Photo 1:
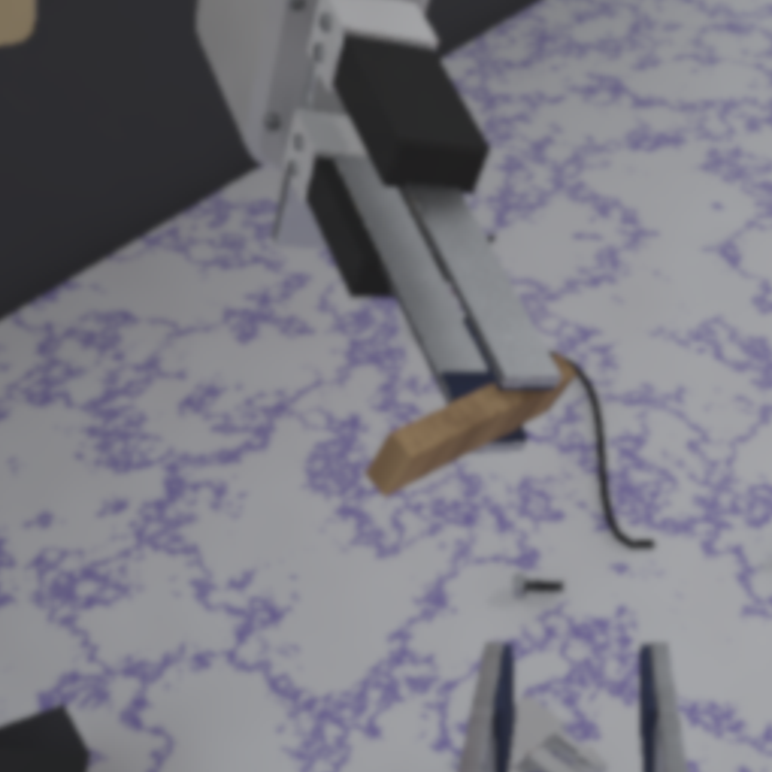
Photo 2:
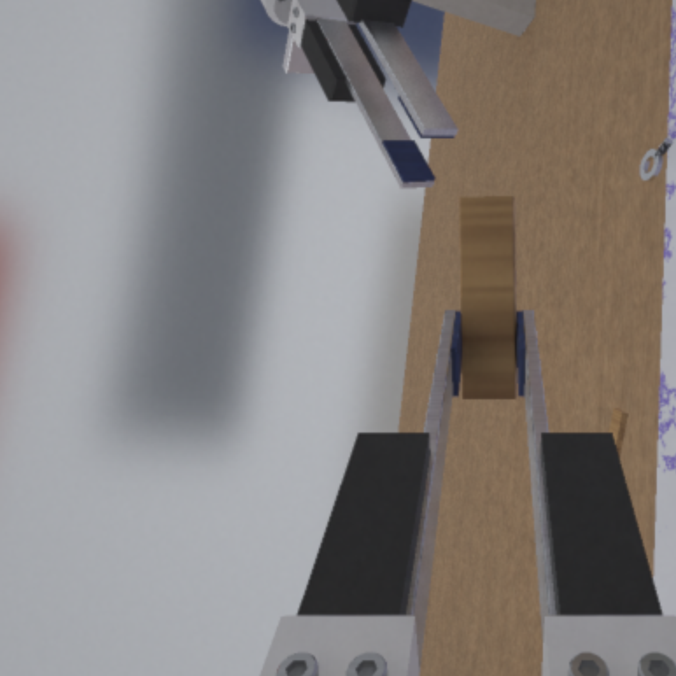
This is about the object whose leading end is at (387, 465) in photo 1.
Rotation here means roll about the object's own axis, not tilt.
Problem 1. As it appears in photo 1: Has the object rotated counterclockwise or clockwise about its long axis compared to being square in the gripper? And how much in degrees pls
clockwise, 8°
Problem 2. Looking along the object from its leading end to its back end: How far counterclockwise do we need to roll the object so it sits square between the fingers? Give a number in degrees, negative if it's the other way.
8
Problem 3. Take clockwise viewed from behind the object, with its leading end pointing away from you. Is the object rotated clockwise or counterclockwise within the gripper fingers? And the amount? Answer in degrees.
counterclockwise, 8°
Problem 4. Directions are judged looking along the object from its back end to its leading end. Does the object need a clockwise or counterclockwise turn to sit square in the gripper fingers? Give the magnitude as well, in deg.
clockwise, 8°
